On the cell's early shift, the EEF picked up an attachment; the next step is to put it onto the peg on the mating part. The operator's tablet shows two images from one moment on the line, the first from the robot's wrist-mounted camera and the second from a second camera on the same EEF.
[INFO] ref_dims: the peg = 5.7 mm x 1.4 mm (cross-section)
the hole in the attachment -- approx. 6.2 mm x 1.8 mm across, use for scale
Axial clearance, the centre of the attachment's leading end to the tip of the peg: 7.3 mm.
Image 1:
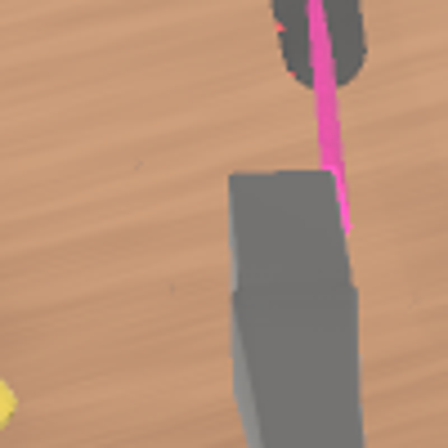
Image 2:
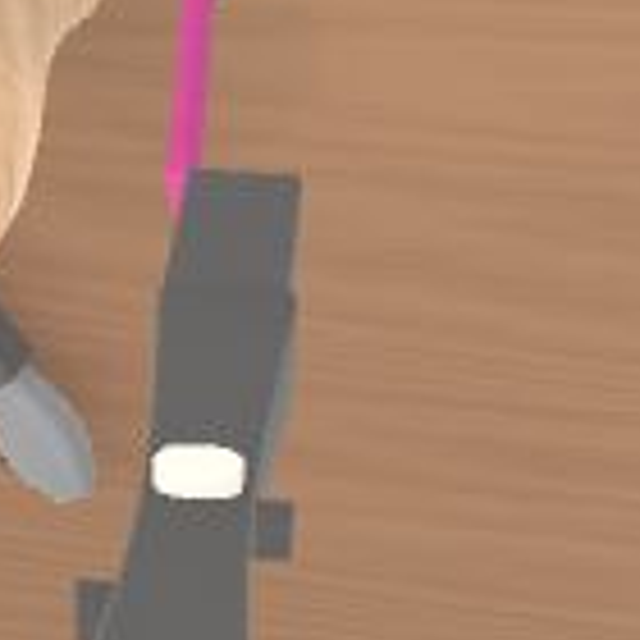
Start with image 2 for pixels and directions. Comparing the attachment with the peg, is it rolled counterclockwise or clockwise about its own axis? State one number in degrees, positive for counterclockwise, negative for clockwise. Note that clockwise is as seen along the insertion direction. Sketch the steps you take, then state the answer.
Across its leading end, its midline runs from (183, 250) to (298, 257)
Matched to the peg, that would run from (184, 261) to (297, 246)
So it's rolled about 12° clockwise
=> -12
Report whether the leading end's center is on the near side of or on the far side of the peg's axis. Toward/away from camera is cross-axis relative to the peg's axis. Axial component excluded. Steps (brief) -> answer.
Image 2: leading end at (240, 254), peg at (181, 206)
Image 1: leading end at (281, 244), peg at (336, 200)
Let g be the gap along the axis, d the offset away from image 2's camera, and s the offset to the right in image 2
s ≈ 4.3 mm
In image 2 it looks 2.9 mm out along the axis: 0.51 g + 0.86 d - 0.02 s = 2.9
In image 1 it looks 2.8 mm out along the axis: 0.34 g - 0.93 d - 0.11 s = 2.8
Solving: g = 7.3 mm, d = -0.9 mm
=> Near side
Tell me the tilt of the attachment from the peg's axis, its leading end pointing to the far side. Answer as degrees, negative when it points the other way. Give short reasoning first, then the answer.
If it were straight, the attachment would be seen about 32° from end-on
It's seen about 25° from end-on
Its back end leans 32 - 25 = 7° to the near side, so its leading end points to the far side
=> 7
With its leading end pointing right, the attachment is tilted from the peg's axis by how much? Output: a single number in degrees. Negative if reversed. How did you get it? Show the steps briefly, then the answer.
Leading end at (240, 254)
30 mm back along its center line: (206, 471)
If it were straight, that would be at (226, 521)
The difference has a component of 24.3 px left
At about 16.77 px/mm, that's 24.3 / 16.77 = 1.4 mm
Its back end leans asin(1.4 / 30) = 3° that way, so its leading end points right
=> 3
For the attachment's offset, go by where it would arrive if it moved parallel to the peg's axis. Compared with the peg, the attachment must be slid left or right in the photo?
Left
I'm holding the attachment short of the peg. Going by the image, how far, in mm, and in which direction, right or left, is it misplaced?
4.3 mm, right
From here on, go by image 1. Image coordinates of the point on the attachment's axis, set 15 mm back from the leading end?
(295, 344)
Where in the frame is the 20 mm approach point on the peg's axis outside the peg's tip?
(346, 299)
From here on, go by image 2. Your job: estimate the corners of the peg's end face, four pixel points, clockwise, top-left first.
(164, 172), (183, 169), (198, 238), (179, 241)
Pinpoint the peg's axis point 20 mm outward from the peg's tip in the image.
(168, 366)
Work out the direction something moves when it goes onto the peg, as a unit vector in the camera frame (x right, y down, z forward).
[0.05, -0.68, 0.73]
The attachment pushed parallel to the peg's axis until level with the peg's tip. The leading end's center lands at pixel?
(243, 199)
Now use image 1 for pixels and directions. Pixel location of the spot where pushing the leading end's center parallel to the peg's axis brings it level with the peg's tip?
(280, 210)
